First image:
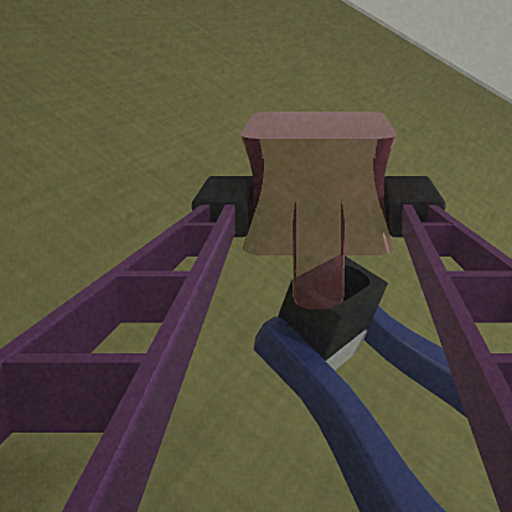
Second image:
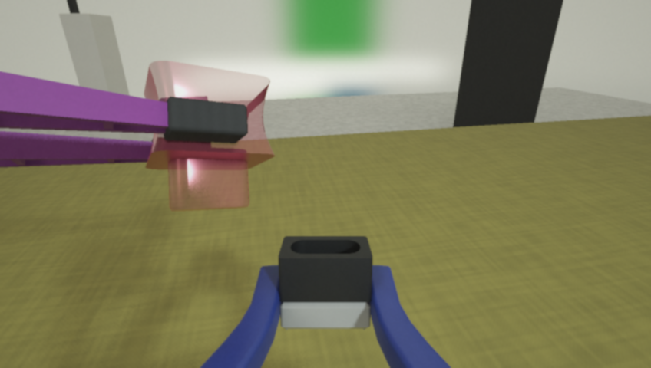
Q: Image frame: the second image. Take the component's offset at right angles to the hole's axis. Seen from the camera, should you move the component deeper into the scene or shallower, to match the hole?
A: Deeper

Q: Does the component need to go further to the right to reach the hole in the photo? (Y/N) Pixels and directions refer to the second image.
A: Y

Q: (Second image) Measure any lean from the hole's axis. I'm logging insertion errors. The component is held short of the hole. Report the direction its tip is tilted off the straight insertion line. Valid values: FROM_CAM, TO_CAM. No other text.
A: TO_CAM

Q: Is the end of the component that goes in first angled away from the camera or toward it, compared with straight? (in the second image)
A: toward
